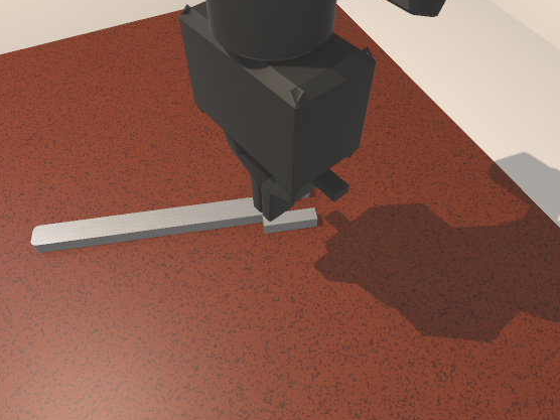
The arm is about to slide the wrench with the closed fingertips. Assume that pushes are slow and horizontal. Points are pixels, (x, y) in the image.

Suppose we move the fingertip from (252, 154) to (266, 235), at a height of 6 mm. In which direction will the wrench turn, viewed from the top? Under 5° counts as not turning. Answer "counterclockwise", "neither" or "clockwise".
clockwise
